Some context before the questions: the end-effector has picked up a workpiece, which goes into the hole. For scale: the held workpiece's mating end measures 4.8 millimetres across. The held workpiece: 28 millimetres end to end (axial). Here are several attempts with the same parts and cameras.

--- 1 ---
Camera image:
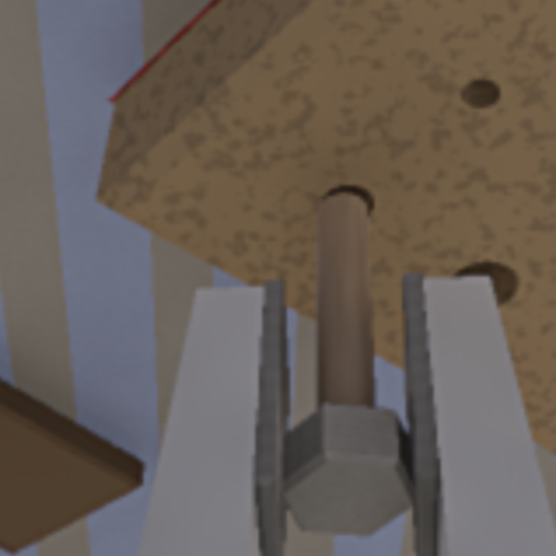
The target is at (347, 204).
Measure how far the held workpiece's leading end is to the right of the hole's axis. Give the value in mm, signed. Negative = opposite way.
-0.5

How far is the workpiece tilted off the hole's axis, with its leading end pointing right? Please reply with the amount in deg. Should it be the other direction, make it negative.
-0.1

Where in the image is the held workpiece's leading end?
(342, 206)

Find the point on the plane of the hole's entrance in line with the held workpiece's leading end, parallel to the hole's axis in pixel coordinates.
(342, 195)

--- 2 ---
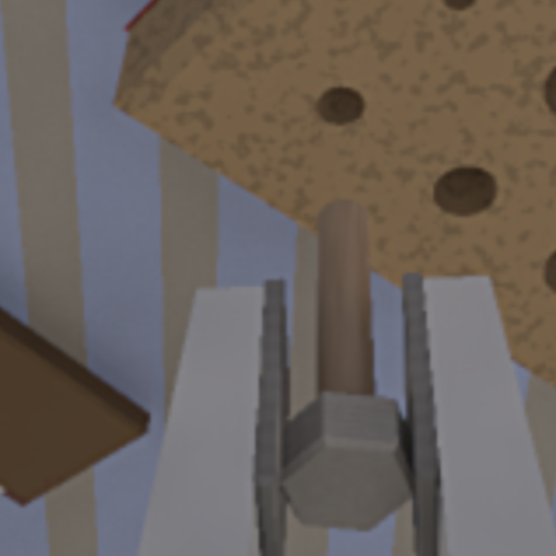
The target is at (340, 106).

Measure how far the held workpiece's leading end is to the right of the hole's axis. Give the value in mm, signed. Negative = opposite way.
0.0

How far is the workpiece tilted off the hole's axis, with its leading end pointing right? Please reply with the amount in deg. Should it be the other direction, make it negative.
0.0

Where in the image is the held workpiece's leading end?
(342, 213)

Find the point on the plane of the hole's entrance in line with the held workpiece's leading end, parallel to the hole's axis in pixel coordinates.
(340, 106)

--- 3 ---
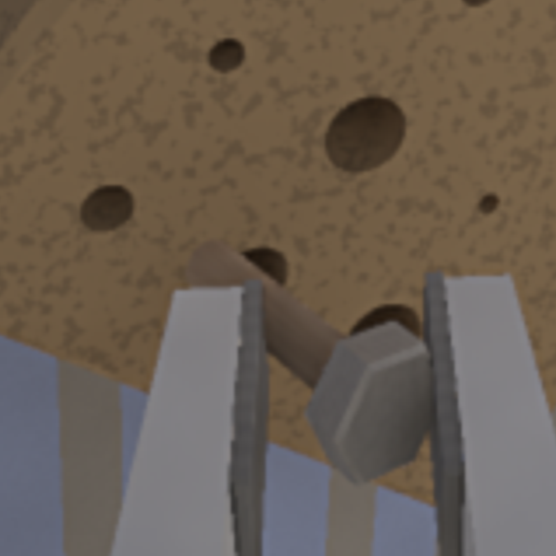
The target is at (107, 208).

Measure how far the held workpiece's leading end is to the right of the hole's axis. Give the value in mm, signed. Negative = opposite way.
7.2

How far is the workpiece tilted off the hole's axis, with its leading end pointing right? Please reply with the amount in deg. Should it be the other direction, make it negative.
-20.5

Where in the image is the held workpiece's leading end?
(204, 261)

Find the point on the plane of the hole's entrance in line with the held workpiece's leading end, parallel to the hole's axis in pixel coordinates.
(192, 223)

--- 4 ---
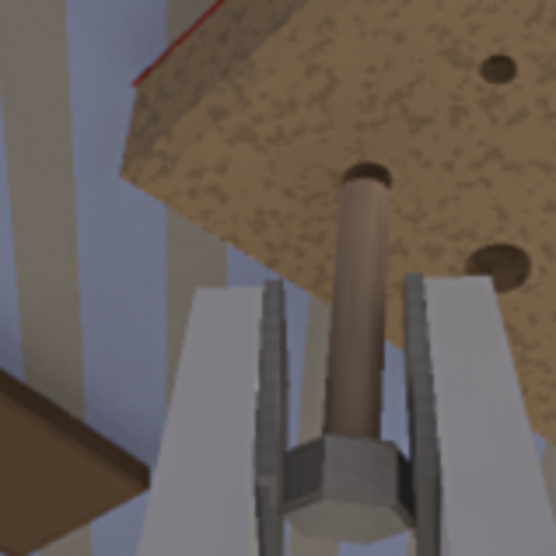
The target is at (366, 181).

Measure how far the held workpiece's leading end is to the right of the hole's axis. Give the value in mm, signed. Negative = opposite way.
-0.1

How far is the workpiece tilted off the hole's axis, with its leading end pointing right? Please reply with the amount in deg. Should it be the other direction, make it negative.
5.2

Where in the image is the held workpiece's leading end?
(365, 187)

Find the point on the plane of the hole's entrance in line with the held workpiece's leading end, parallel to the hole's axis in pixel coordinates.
(364, 150)

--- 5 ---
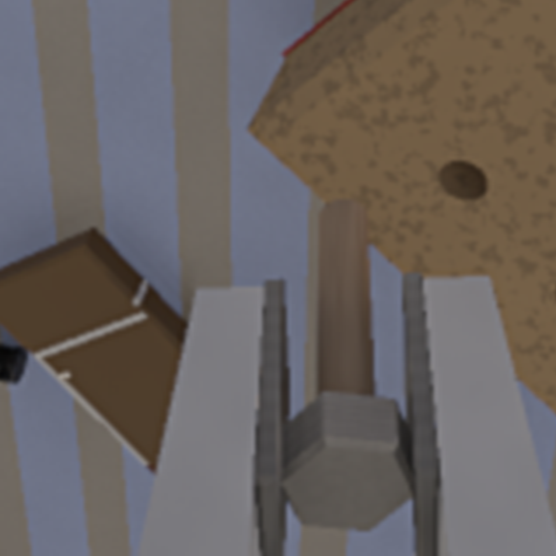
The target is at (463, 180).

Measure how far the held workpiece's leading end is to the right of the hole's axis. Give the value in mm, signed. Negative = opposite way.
-10.2

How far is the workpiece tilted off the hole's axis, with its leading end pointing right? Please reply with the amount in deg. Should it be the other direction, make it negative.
-17.2

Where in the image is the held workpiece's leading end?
(342, 213)

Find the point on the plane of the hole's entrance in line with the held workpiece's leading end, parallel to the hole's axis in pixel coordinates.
(373, 137)

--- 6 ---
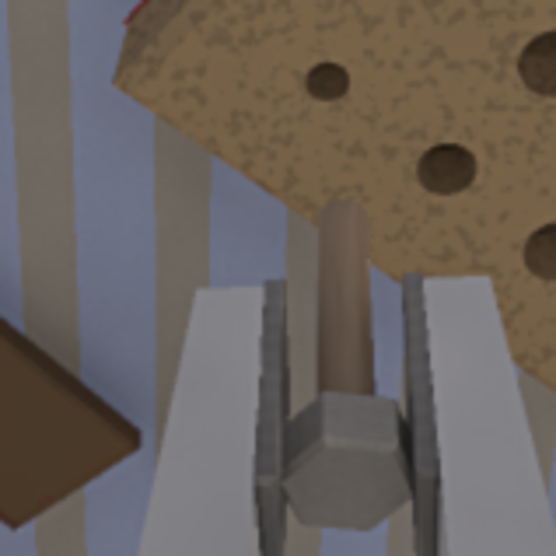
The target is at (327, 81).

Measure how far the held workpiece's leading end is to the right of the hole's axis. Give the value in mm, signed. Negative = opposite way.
1.2

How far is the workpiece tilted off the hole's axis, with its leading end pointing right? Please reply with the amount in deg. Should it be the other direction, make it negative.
0.6

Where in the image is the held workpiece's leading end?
(342, 213)

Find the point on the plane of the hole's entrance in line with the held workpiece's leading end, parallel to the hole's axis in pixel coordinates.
(338, 76)

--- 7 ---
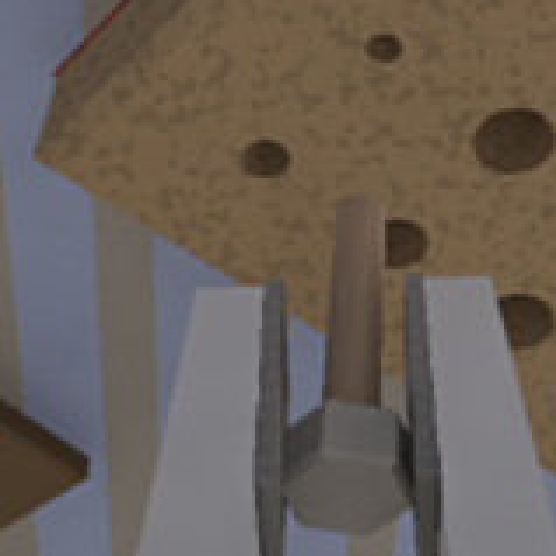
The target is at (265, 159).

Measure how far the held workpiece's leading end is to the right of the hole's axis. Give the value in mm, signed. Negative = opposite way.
9.6

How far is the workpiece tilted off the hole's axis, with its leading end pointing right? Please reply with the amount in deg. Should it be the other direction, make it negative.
3.7

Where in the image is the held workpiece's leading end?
(360, 206)

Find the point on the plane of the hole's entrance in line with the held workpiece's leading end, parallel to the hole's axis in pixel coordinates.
(357, 126)

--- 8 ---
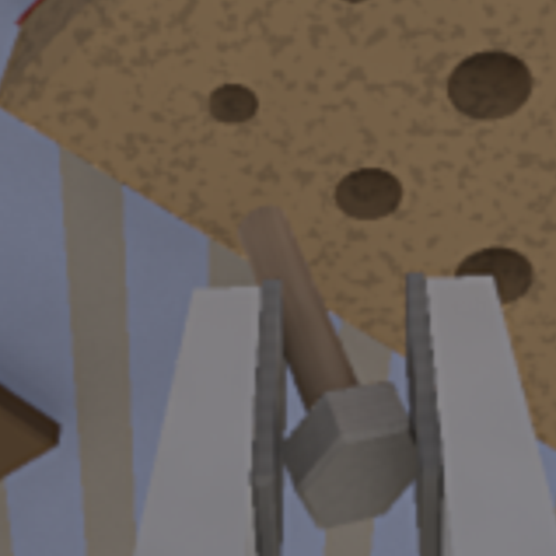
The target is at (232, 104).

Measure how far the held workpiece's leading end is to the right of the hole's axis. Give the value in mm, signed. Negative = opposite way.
3.6

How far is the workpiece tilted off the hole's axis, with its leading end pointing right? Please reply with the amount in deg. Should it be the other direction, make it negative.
-19.2

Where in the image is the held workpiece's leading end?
(260, 221)

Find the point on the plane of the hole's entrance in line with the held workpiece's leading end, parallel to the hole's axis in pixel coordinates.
(265, 141)
